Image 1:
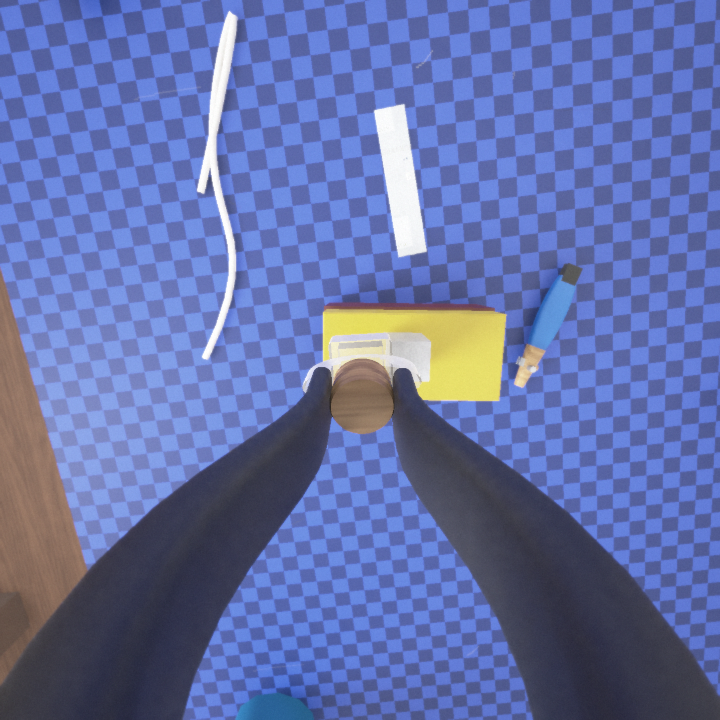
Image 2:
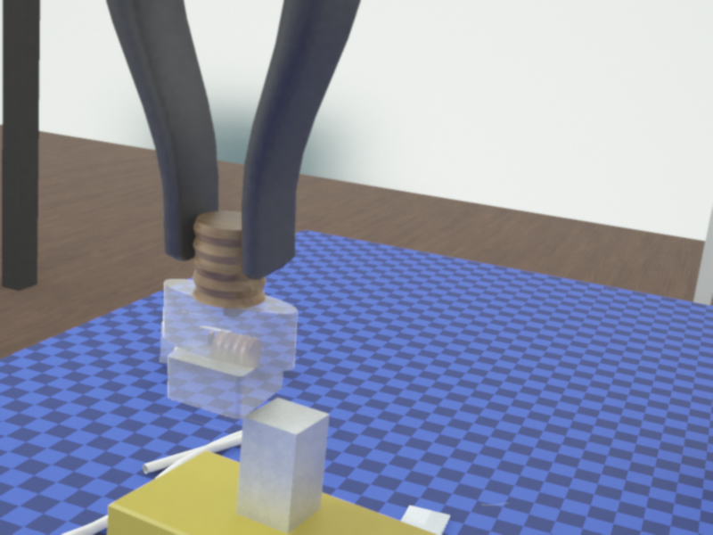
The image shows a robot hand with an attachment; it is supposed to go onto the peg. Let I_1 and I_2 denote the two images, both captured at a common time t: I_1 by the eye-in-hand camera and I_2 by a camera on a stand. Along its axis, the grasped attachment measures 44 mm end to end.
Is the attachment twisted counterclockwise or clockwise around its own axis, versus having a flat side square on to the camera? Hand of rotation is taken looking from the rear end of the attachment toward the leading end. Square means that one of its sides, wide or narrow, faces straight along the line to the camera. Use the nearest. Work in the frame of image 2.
Clockwise
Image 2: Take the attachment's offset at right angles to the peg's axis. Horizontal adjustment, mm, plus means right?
15 mm
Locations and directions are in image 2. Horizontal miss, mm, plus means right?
-15 mm
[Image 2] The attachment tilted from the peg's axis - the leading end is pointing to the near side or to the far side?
Far side
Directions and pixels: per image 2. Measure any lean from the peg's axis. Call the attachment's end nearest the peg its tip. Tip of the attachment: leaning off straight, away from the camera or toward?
Away
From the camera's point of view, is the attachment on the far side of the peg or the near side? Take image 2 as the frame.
The far side
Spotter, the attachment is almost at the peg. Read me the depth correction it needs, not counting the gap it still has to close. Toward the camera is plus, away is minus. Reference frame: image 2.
+9 mm
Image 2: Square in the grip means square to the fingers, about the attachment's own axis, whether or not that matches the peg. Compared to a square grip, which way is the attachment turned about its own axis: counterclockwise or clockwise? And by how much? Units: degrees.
4° counterclockwise
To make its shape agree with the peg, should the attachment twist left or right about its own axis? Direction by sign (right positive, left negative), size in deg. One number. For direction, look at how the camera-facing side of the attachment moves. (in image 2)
-4
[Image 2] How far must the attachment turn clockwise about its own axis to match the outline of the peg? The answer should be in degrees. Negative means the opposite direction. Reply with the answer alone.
4
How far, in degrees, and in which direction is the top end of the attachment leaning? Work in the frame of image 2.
2° to the left
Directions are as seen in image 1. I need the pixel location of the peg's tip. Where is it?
[409, 361]
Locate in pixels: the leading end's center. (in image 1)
[361, 362]
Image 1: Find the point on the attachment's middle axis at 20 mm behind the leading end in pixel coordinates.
[361, 378]
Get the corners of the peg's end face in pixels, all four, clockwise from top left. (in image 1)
[390, 341], [431, 341], [429, 381], [389, 381]
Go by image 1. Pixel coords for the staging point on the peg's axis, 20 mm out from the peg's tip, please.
[416, 373]
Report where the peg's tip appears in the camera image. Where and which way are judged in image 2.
[286, 415]
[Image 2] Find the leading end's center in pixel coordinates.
[226, 392]
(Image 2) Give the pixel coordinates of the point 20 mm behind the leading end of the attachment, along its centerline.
[228, 317]
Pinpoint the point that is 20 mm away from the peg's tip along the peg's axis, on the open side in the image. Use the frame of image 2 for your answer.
[293, 336]
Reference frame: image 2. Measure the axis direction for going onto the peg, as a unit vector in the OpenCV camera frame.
[-0.10, 0.96, 0.26]
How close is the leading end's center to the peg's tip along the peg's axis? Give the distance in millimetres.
1 mm
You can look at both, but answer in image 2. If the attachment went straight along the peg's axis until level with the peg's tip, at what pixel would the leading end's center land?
[225, 396]
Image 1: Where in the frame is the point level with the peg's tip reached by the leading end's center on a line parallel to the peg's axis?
[361, 361]
